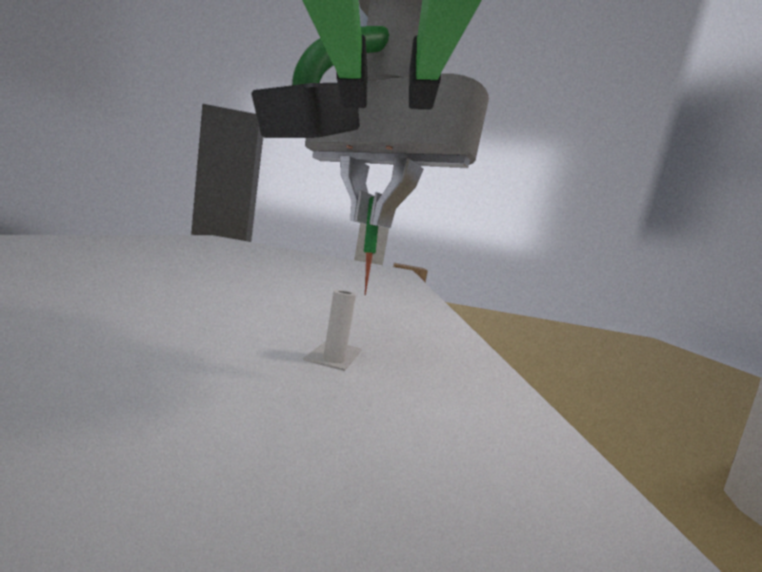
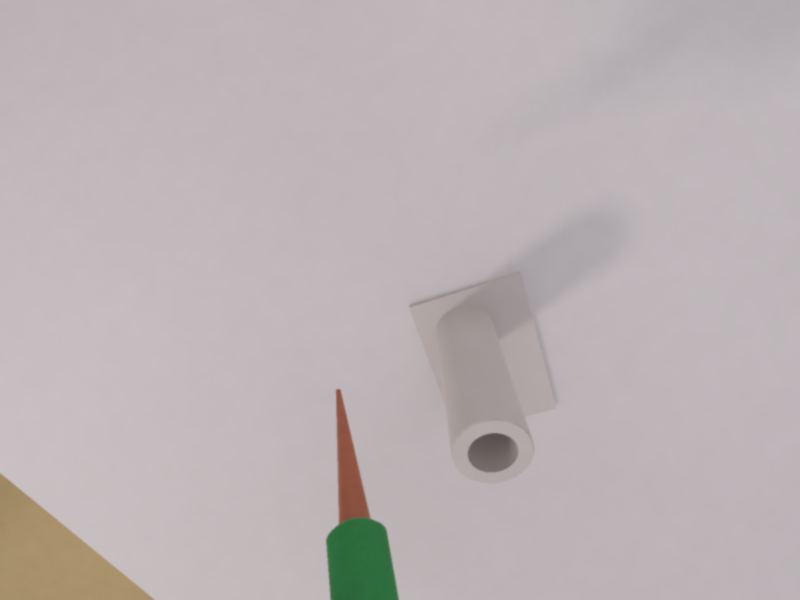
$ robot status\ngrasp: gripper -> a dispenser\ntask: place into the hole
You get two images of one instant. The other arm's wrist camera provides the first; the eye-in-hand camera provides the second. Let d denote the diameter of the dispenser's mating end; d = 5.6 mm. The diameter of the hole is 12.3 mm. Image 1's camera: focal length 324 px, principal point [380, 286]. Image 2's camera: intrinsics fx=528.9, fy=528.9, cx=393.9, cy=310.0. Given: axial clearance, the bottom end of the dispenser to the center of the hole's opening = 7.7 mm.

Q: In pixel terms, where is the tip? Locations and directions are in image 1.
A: [365, 295]

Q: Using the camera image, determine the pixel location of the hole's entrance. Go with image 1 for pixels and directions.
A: [344, 292]

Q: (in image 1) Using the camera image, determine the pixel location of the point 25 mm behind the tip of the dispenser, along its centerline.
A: [368, 262]

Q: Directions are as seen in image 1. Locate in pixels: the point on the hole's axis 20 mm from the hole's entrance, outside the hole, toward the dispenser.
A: [348, 270]

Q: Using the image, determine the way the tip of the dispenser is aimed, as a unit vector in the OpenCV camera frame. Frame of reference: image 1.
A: [-0.10, 0.99, -0.09]

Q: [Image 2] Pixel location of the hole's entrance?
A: [492, 453]

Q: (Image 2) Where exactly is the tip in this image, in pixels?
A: [338, 390]

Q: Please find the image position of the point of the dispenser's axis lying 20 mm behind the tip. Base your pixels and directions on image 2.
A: [348, 467]

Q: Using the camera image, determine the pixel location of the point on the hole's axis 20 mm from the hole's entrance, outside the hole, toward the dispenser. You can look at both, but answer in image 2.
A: [508, 518]

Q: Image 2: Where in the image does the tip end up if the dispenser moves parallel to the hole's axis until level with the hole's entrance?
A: [341, 371]

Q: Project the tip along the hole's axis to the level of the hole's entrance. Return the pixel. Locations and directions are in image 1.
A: [363, 305]

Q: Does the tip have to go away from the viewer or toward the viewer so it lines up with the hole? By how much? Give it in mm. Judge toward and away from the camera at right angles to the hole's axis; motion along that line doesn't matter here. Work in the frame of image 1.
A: 39.1 mm away

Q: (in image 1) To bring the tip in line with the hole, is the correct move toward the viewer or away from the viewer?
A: away

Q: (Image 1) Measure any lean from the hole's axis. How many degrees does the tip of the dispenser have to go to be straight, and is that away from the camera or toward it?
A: 14°, away from the camera

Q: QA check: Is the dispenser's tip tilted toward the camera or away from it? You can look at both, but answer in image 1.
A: The tip is tilted 14° toward the camera.

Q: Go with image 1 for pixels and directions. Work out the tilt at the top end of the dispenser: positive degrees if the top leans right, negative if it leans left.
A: -3°

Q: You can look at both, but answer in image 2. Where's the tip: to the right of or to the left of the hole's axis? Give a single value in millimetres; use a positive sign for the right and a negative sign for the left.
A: -33.9

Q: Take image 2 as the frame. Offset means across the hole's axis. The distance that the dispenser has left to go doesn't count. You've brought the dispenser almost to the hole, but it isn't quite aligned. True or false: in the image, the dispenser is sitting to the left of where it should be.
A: True

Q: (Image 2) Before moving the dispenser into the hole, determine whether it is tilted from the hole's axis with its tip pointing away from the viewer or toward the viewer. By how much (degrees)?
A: 10° toward

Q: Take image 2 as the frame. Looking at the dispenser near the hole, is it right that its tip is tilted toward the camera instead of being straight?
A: Yes
